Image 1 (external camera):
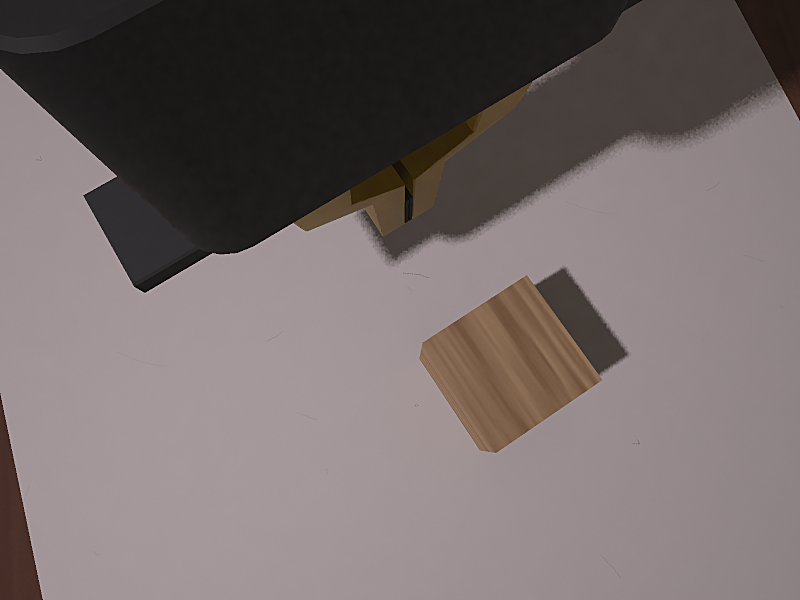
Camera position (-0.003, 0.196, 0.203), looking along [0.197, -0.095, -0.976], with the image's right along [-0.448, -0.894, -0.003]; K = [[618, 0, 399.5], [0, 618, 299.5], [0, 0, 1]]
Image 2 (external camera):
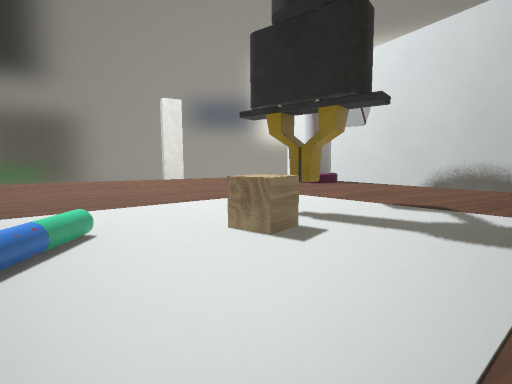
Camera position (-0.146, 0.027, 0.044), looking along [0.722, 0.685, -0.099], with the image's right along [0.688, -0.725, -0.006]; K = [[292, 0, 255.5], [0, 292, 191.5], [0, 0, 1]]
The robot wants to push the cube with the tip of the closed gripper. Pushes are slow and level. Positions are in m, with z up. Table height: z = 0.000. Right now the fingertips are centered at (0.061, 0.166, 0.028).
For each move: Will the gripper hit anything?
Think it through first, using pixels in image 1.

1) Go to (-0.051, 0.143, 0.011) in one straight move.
Path of the gripper's tip: (392, 197) to (633, 505)
Height above the table: 0.028 m to 0.011 m
After 0.034 m, a finger hits the cube at (512, 285).
Answer: Yes.
